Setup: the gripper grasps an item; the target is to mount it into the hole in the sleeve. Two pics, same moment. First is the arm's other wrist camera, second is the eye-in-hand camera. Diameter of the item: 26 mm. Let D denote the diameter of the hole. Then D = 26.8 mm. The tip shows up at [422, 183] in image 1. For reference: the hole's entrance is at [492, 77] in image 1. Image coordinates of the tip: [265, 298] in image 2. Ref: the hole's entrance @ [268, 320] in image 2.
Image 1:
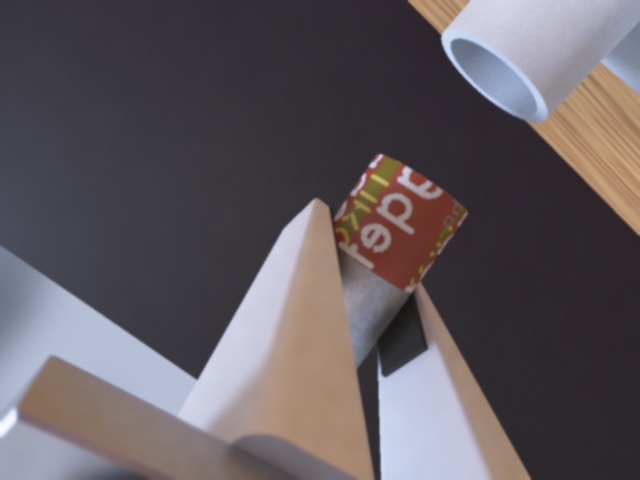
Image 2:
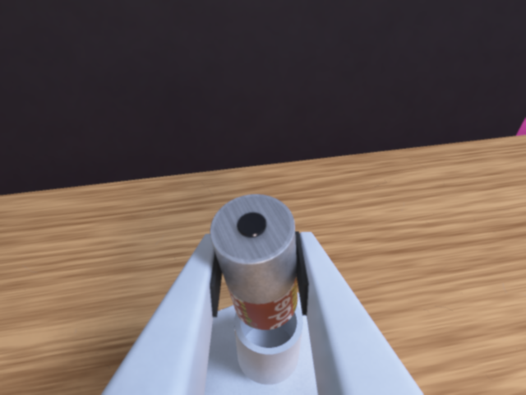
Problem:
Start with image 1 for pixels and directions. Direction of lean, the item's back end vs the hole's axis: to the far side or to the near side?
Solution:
Near side
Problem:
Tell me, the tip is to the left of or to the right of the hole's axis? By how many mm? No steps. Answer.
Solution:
Right, 4.7 mm
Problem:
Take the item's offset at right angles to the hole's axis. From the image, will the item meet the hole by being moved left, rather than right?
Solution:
Yes
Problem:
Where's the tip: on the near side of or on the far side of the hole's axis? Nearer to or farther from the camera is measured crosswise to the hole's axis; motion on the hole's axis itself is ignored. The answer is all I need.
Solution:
Near side
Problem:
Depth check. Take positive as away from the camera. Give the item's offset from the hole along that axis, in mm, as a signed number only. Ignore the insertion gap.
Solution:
-5.9
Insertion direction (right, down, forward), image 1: [0.65, -0.74, -0.18]
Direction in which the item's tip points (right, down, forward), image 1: [0.56, -0.82, -0.10]
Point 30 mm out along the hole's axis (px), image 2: [269, 283]
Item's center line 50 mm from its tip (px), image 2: [252, 225]
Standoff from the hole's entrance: 30.1 mm
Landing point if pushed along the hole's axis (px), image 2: [265, 335]
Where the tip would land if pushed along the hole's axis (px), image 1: [512, 84]
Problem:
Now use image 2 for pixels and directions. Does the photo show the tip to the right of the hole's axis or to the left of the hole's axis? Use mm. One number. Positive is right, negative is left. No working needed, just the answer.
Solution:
-1.4
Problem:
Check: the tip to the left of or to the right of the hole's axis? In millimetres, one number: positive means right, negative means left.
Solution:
-1.4
